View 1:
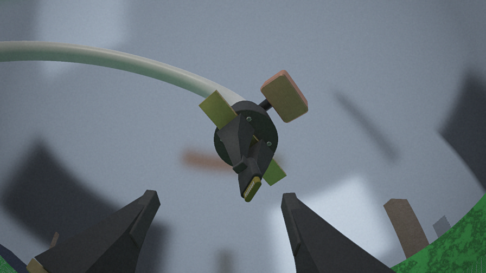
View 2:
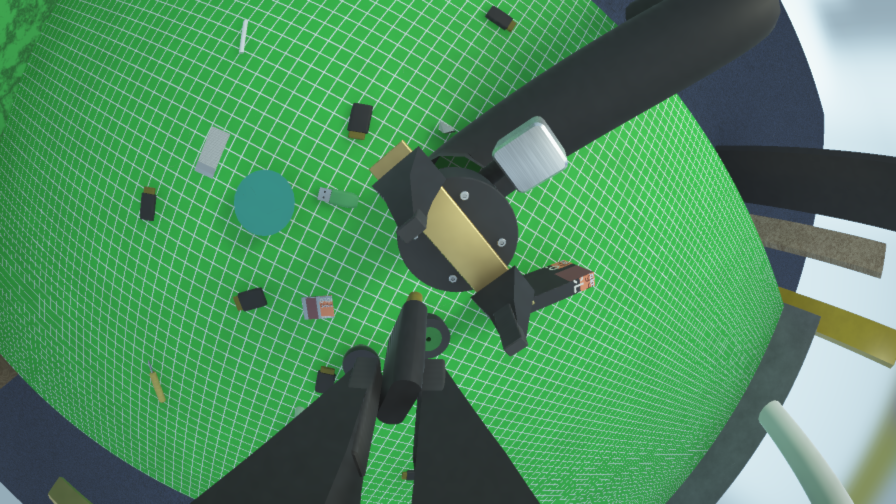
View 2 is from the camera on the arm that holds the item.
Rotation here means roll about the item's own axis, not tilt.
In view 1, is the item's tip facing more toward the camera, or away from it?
toward

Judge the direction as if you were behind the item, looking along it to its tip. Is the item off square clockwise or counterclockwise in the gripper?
clockwise
